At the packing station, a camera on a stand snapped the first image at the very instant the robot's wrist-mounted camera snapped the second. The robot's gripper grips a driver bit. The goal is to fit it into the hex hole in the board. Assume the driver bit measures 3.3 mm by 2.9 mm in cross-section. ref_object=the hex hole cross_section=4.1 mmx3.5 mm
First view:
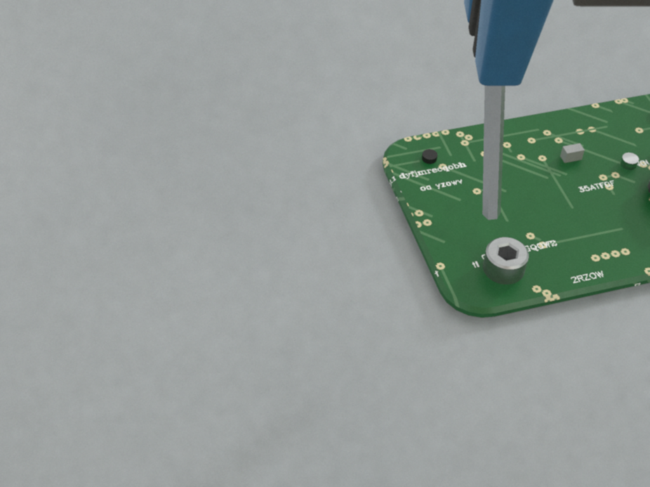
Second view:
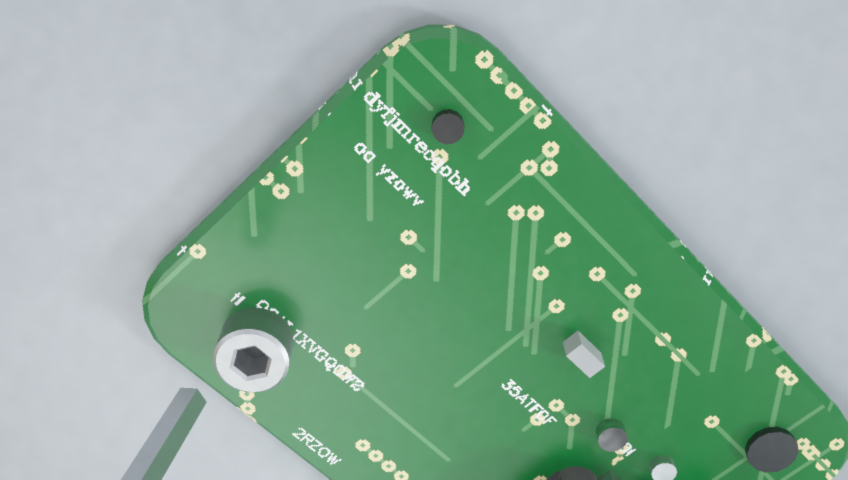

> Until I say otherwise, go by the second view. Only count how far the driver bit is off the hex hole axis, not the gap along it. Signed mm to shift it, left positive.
-5 mm
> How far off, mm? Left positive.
5 mm
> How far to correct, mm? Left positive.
-5 mm
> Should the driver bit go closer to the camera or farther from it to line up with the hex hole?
Farther
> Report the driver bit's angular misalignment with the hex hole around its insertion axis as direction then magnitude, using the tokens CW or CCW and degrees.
CW 14
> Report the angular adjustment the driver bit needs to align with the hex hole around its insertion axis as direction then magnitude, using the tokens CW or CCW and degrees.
CCW 14
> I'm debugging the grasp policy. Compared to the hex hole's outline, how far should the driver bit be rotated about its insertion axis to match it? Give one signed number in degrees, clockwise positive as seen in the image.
-14°
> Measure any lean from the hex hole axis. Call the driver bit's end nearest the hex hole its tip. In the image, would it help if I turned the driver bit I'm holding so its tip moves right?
No
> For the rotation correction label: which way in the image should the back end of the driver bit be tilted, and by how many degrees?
Right, 7°
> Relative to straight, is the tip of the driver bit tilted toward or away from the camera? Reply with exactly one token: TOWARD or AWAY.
AWAY
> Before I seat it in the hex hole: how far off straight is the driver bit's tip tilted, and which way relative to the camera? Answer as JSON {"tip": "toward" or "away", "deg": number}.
{"tip": "away", "deg": 3}
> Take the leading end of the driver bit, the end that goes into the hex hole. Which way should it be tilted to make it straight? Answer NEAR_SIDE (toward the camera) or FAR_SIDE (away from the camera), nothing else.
NEAR_SIDE
